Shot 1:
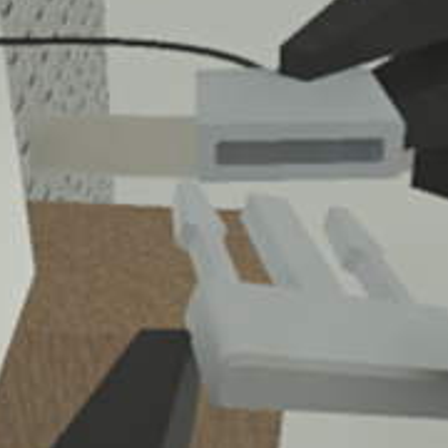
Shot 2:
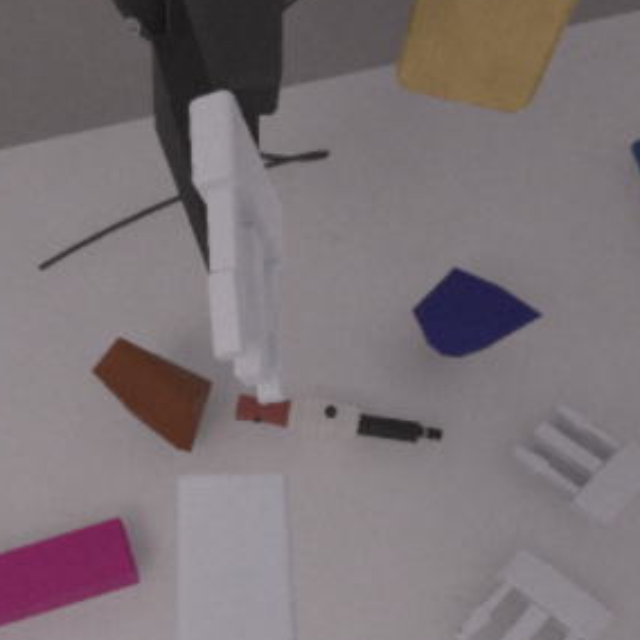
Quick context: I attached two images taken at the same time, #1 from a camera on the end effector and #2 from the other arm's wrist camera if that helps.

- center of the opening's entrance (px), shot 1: [300, 152]
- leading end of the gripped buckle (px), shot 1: [262, 206]
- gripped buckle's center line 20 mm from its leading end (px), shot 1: [299, 272]
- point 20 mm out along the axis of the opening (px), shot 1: [314, 196]
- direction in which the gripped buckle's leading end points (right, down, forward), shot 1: [-0.26, -0.41, 0.87]
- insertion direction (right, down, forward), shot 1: [-0.07, -0.39, 0.92]
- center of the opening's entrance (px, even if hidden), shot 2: [230, 528]
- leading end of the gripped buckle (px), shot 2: [252, 380]
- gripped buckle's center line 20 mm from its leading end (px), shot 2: [247, 280]
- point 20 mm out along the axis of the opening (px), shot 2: [227, 413]
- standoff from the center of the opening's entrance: 33 mm
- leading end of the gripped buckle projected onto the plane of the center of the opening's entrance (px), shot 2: [259, 547]
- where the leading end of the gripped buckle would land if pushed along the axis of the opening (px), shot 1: [249, 131]

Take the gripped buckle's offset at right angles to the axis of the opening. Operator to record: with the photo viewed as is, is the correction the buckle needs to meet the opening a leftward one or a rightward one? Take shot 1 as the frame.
Rightward

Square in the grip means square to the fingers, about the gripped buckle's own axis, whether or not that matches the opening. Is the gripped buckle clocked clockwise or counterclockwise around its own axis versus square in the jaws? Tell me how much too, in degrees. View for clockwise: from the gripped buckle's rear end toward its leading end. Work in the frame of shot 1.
22 deg clockwise

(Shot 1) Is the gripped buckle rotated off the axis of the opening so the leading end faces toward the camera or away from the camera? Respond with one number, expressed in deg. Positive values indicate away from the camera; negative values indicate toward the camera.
-4

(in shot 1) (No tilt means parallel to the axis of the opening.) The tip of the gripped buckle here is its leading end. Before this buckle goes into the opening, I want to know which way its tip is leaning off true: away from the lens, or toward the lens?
Toward the lens

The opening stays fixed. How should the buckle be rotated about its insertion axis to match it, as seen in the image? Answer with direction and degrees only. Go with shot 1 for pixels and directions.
counterclockwise 18 degrees

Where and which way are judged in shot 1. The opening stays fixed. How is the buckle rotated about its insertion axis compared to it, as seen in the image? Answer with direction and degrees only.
clockwise 18 degrees

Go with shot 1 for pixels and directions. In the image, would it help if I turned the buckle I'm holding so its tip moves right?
Yes

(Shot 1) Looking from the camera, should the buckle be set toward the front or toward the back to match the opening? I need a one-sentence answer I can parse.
It should be set toward the back.

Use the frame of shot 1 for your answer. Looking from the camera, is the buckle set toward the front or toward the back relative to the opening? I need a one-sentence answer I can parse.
It is set toward the front.

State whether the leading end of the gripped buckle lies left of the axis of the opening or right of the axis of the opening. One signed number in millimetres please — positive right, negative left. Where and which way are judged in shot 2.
5

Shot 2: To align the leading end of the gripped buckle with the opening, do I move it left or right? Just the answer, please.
left
